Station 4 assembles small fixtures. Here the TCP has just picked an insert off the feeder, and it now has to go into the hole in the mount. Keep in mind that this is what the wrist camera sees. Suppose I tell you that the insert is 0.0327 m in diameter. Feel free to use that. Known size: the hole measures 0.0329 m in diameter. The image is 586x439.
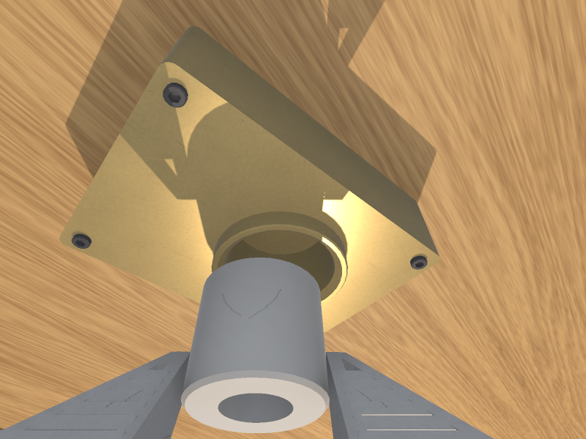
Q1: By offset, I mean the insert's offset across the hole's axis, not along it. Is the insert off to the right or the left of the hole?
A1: It's off to the left.

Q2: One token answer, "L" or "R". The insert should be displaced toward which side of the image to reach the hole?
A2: R

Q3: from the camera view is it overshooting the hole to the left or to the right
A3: to the left
